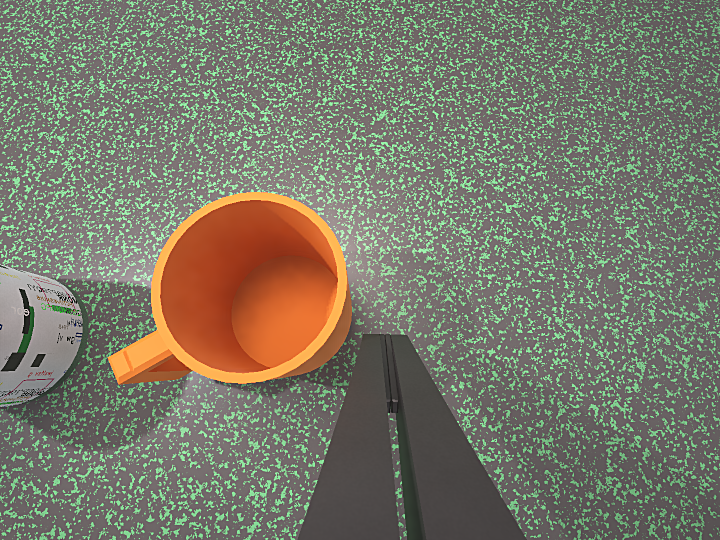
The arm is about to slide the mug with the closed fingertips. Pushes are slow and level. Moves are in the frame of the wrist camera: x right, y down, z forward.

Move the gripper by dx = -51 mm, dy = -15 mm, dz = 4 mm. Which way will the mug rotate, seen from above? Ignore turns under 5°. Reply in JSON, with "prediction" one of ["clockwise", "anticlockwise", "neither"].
{"prediction": "neither"}

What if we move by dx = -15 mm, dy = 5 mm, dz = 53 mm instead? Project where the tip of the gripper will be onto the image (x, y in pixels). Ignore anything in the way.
(351, 330)

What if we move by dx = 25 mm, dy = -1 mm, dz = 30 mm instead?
(429, 324)

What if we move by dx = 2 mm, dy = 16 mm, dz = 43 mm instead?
(382, 352)

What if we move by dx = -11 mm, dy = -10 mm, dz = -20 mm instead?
(358, 321)
